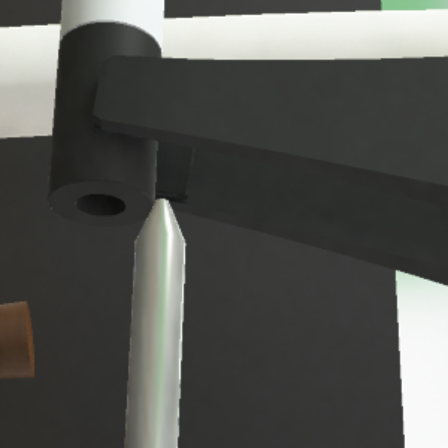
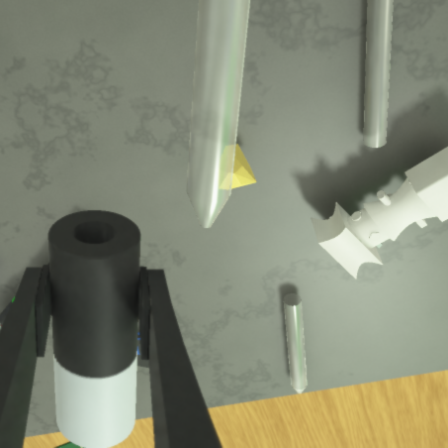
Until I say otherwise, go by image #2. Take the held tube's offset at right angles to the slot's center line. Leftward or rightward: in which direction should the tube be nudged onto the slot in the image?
Leftward

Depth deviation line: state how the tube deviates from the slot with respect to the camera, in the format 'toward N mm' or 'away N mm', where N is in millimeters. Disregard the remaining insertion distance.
toward 11.9 mm

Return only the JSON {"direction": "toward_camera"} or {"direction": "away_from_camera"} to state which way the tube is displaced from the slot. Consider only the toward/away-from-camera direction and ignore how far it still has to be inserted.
{"direction": "toward_camera"}

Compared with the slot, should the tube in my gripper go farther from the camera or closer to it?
It should go farther from the camera.
